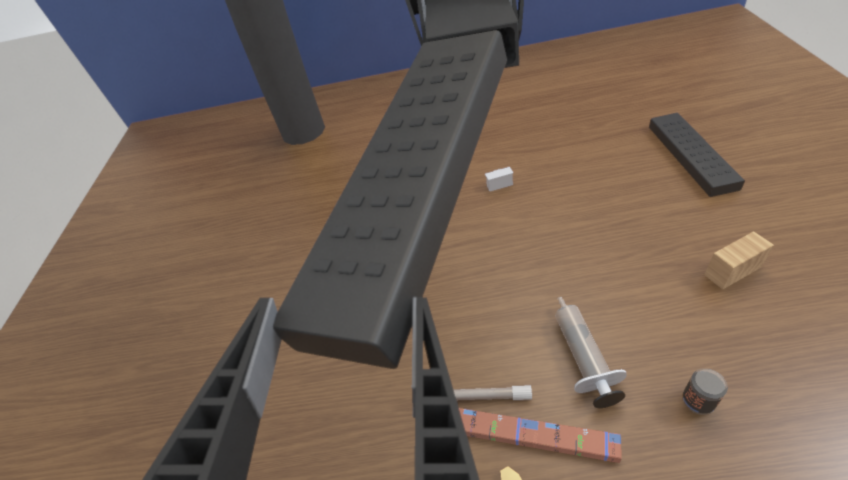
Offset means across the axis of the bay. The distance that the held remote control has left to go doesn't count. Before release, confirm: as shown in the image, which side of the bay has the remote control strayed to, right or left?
Left
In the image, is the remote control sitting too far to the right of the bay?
No
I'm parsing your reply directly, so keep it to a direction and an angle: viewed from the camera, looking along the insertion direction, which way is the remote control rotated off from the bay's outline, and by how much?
counterclockwise 9°
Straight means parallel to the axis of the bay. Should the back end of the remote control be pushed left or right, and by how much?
Right, 20°
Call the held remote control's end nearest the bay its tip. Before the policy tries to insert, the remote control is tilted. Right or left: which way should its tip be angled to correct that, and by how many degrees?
Left, 20 degrees
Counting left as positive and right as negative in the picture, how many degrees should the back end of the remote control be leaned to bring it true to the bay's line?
-20°
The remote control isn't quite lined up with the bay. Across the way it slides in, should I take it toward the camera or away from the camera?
away
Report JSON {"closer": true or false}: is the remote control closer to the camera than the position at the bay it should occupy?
{"closer": true}
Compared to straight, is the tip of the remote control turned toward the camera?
Yes
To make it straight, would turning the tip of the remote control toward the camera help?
No
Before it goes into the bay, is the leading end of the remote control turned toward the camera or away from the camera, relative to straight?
toward
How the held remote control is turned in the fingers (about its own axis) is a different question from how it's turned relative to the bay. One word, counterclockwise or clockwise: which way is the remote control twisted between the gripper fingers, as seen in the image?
counterclockwise
